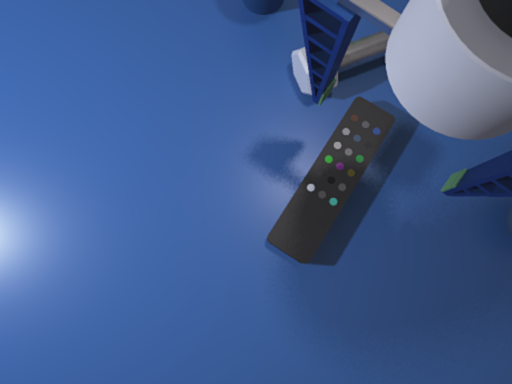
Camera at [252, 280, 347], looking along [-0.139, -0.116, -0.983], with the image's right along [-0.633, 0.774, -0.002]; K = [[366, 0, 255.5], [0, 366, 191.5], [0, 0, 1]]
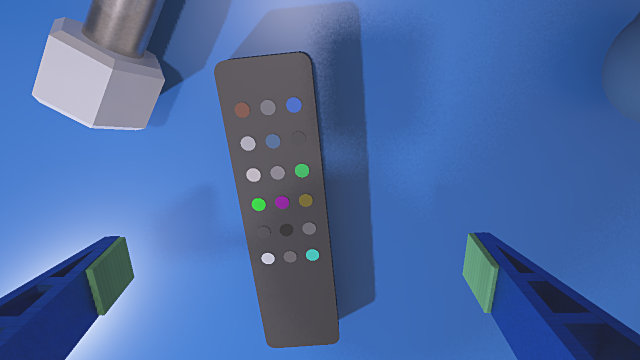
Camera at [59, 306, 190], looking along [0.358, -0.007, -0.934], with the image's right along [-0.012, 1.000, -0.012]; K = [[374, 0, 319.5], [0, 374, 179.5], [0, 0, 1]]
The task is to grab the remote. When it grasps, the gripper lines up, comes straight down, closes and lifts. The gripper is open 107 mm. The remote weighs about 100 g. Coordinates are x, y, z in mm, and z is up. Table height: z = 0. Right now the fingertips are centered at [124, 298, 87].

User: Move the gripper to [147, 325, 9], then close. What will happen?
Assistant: A finger hits the remote on the way in.

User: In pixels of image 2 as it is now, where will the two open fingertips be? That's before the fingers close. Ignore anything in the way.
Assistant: [258, 213] and [458, 211]

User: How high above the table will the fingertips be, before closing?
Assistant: 9 mm
